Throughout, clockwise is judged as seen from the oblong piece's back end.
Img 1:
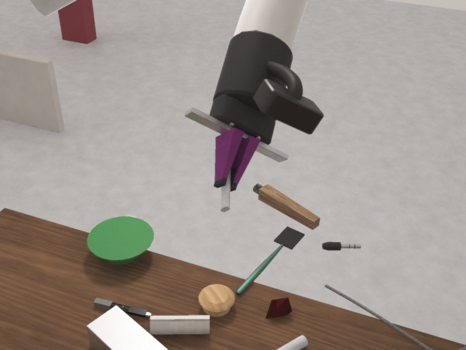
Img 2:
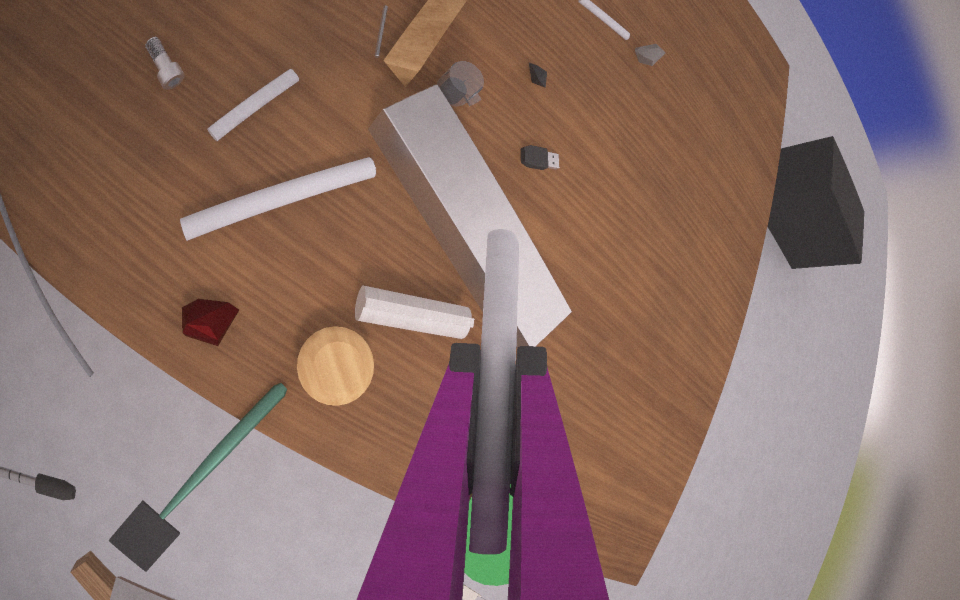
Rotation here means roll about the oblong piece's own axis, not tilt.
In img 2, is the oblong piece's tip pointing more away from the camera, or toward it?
Away
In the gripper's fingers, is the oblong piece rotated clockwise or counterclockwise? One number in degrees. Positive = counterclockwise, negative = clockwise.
14
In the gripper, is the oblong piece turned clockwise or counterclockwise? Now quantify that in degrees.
14° counterclockwise
